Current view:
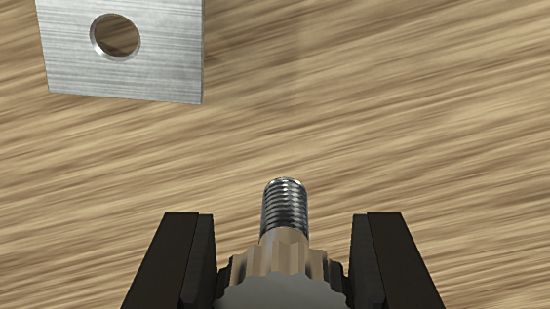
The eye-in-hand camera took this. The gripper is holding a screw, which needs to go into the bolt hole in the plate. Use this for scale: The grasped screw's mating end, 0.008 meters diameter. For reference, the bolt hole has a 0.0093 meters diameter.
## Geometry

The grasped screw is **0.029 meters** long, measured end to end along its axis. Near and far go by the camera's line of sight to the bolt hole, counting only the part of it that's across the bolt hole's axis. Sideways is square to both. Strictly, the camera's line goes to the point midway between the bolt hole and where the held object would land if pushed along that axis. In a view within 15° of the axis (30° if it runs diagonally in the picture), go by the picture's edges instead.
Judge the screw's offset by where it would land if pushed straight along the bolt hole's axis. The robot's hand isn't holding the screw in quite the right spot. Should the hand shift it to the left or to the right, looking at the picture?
It should shift it to the left.

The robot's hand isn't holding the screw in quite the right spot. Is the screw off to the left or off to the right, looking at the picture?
It's off to the right.

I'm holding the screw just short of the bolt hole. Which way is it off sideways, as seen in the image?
Right.

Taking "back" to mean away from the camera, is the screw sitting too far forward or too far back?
too far back

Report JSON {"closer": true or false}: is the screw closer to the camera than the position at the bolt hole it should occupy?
{"closer": false}

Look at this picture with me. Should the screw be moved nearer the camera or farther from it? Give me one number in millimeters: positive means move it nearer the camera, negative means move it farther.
+2.5 mm
